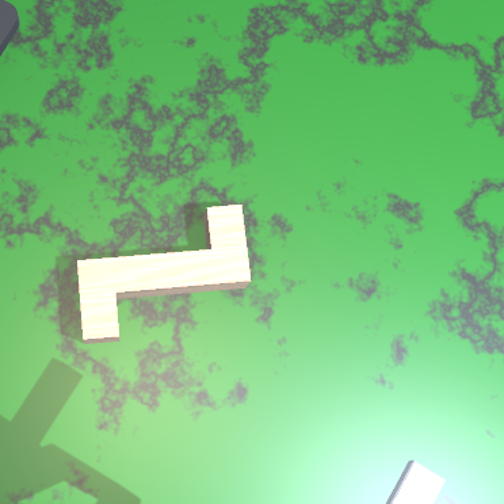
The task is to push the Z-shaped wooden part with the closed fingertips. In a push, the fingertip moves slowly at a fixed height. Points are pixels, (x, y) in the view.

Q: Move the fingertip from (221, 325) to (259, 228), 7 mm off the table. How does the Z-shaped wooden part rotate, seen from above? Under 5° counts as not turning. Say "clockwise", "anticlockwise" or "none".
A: anticlockwise
